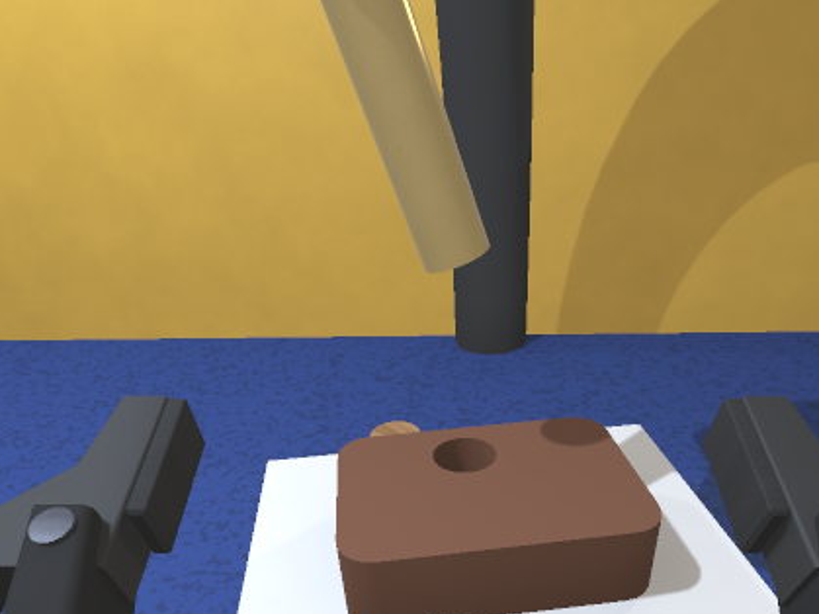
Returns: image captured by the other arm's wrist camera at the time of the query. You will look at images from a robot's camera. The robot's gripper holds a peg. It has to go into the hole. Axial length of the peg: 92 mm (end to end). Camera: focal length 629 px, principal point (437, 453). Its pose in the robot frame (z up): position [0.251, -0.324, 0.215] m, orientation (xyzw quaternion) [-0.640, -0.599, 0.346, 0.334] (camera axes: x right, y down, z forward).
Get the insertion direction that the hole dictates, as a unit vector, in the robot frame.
[0.00, 0.00, -1.00]
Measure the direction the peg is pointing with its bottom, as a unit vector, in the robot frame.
[0.03, 0.31, -0.95]
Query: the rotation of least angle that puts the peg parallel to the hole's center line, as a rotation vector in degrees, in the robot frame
[-18, 2, 0]
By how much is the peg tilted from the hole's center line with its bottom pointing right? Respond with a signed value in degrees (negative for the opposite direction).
18
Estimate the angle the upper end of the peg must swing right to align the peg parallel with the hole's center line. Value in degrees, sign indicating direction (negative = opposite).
18
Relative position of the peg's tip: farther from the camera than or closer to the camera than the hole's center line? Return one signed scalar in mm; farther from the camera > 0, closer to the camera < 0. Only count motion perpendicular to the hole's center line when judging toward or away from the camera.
-0.6
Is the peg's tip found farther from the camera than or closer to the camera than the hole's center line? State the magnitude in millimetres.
0.6 mm closer
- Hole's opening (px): (464, 454)
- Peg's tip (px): (457, 257)
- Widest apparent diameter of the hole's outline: 64 px
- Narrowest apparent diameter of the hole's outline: 35 px
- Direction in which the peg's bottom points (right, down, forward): [0.35, 0.80, 0.49]
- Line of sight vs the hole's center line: 57 deg
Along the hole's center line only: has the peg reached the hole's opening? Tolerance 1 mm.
No
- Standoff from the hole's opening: 69.5 mm
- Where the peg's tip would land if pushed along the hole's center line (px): (462, 455)
